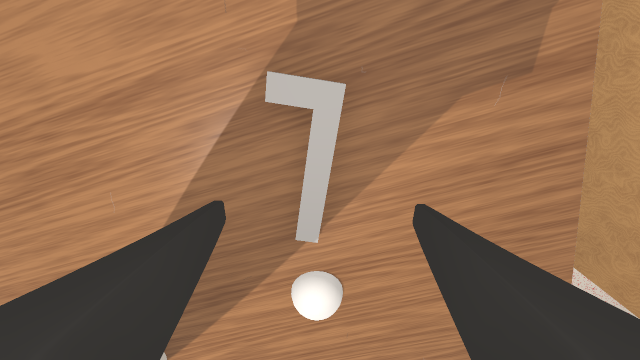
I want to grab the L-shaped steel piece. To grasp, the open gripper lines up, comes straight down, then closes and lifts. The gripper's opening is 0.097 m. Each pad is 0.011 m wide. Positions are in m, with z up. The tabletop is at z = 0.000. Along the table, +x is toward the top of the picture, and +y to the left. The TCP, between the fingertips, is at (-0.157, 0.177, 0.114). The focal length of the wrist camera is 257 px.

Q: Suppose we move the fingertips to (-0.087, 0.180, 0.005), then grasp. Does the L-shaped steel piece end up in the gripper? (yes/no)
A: no

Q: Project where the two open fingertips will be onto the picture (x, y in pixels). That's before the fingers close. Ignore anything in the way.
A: (256, 66) and (377, 69)

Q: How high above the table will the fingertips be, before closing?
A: 0.005 m

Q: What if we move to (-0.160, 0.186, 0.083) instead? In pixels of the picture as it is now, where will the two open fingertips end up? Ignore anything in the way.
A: (227, 190) and (382, 192)

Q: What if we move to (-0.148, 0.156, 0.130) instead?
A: (256, 211) and (474, 215)
